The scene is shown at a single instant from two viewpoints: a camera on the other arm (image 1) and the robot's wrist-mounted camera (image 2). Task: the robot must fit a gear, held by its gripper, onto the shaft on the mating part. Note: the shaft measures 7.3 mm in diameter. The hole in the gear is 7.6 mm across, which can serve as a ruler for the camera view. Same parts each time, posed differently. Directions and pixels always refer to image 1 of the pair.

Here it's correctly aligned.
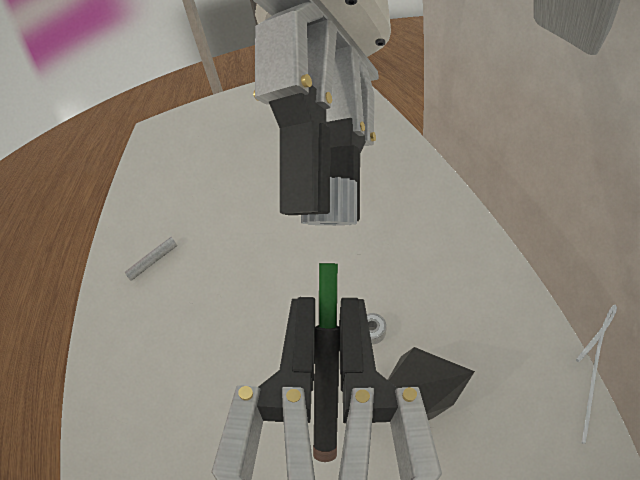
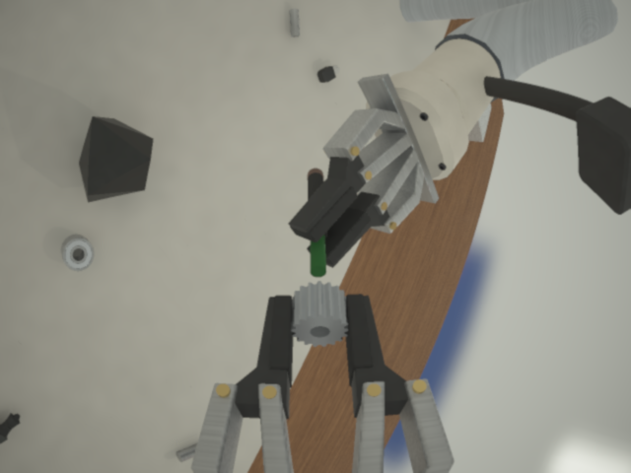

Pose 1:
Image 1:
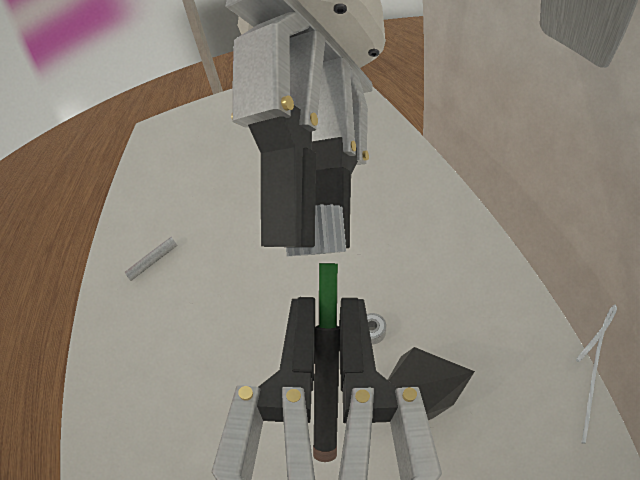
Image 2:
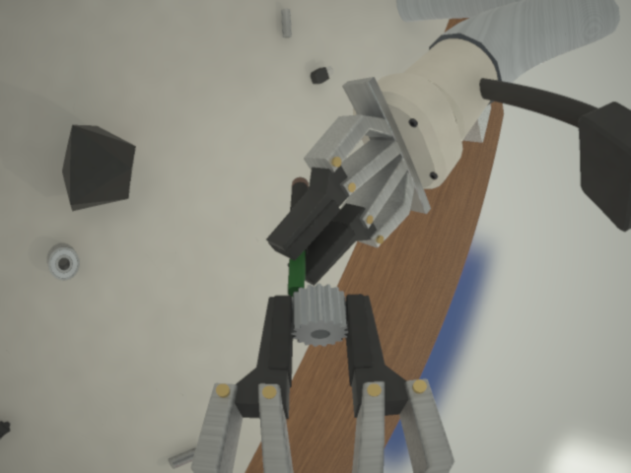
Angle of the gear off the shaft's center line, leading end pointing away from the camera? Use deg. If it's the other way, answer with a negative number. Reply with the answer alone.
-2
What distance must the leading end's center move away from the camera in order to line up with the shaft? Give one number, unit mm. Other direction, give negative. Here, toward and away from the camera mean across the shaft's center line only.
8.0
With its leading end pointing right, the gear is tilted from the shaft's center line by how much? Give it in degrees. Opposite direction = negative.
6
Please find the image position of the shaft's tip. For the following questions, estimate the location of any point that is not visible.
(328, 263)
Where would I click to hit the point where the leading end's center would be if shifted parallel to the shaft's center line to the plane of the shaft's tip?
(316, 263)

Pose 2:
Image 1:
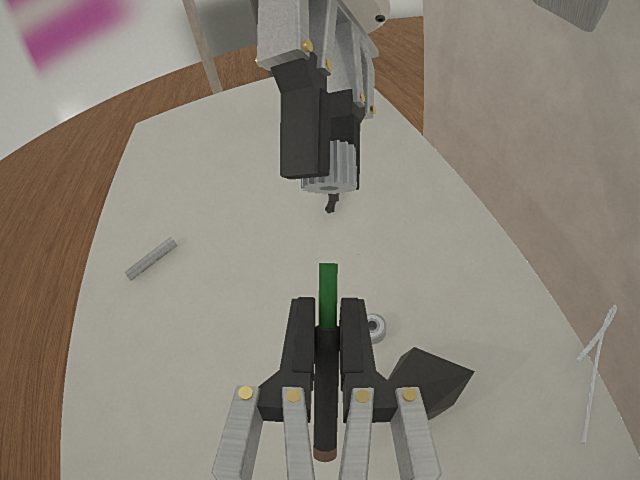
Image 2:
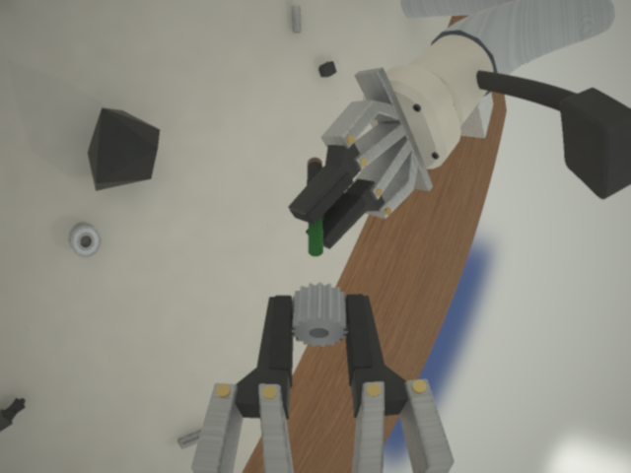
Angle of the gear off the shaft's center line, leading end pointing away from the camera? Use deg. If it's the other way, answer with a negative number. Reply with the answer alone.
-2
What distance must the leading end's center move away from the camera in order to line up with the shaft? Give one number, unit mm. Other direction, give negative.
1.5
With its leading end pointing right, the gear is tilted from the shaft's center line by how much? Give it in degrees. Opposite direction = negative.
1
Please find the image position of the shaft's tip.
(328, 263)
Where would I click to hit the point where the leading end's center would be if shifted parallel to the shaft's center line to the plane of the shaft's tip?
(327, 263)

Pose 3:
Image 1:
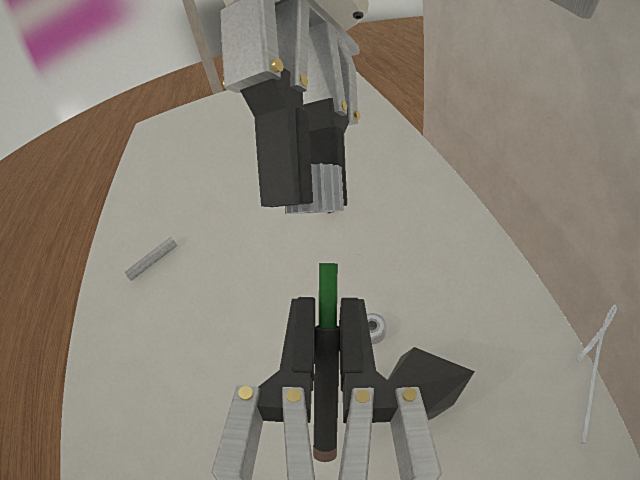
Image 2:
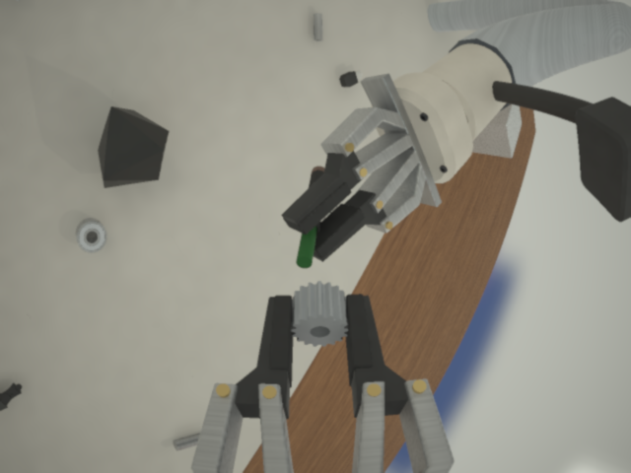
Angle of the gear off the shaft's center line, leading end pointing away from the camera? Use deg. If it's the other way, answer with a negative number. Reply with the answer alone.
5
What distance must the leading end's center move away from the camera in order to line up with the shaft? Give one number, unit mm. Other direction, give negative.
6.4
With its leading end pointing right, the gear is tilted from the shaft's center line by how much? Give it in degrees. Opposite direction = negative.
4
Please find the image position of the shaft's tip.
(328, 263)
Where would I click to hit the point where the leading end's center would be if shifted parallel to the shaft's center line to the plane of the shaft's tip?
(313, 263)

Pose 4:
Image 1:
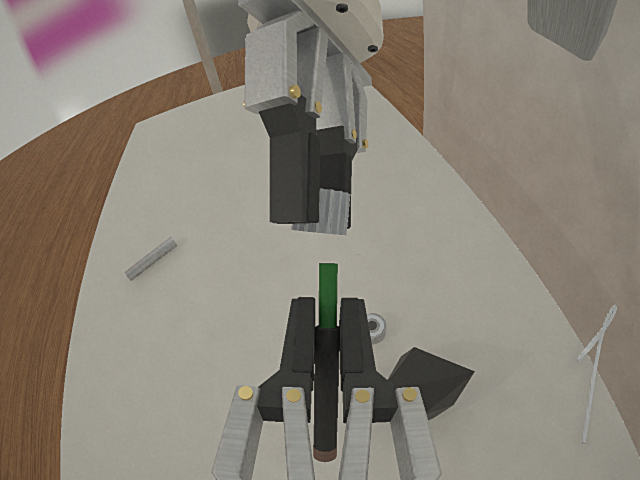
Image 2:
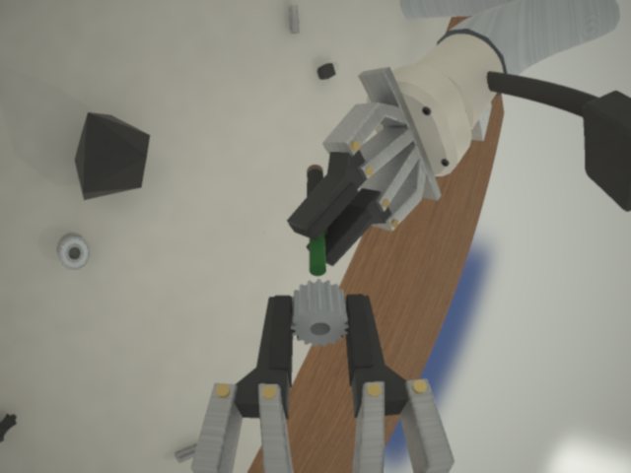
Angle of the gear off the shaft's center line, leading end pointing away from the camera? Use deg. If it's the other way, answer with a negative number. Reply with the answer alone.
4
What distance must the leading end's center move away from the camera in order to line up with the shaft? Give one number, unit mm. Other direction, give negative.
-2.1
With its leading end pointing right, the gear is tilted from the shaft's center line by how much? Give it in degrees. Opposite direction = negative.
-5
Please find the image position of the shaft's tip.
(328, 263)
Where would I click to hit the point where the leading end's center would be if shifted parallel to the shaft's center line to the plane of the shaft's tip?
(318, 263)
